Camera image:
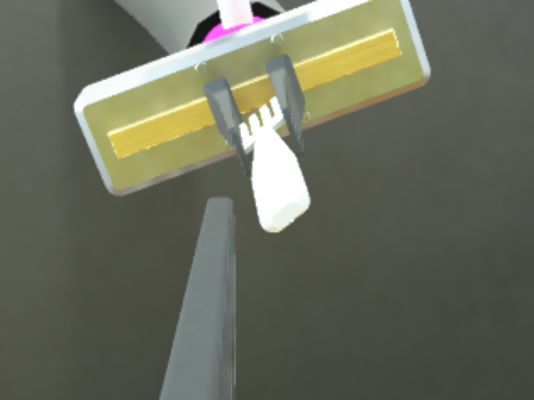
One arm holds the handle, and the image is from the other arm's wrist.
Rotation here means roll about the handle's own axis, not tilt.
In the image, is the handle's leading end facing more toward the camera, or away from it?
Toward
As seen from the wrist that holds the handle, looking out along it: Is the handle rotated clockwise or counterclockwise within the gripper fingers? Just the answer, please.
Clockwise
